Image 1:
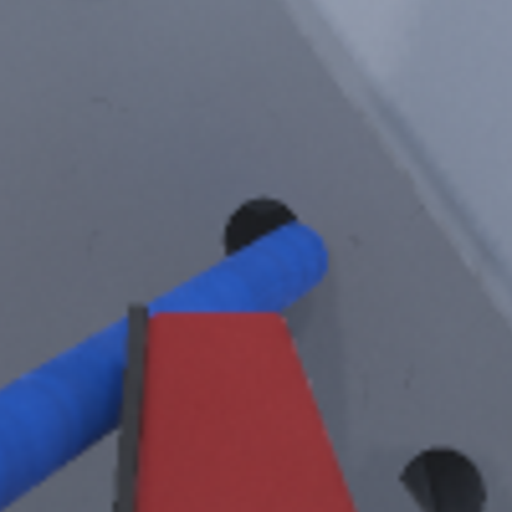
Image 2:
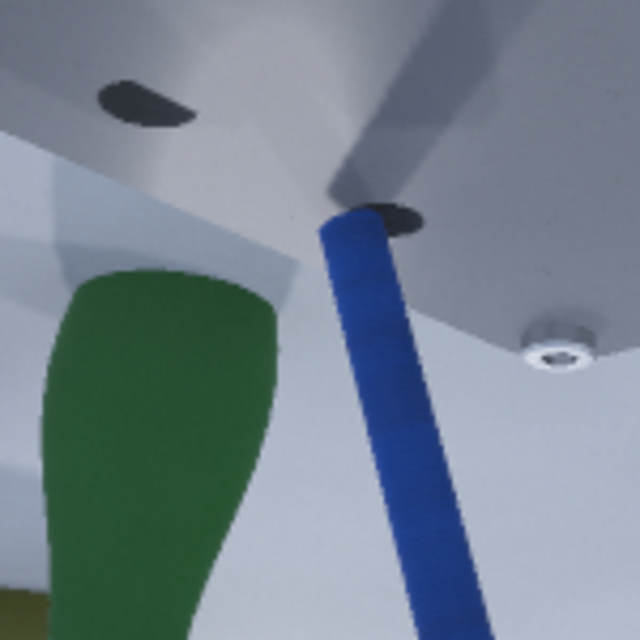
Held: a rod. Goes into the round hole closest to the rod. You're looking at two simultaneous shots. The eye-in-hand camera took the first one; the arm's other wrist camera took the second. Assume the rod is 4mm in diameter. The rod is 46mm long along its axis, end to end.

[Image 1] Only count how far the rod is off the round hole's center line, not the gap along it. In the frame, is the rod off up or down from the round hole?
down
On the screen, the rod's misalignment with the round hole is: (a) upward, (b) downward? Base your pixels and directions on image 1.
(b) downward
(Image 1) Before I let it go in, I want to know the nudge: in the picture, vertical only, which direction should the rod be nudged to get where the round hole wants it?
Up
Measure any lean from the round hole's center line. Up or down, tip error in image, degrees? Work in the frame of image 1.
Down 2°
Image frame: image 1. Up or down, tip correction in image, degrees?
Up 2°
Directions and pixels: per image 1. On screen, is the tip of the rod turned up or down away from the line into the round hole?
down
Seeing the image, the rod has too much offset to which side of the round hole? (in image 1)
The right
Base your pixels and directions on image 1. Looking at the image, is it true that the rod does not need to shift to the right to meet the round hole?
Yes
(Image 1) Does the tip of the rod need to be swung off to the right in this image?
No.
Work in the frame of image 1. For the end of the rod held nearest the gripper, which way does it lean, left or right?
left
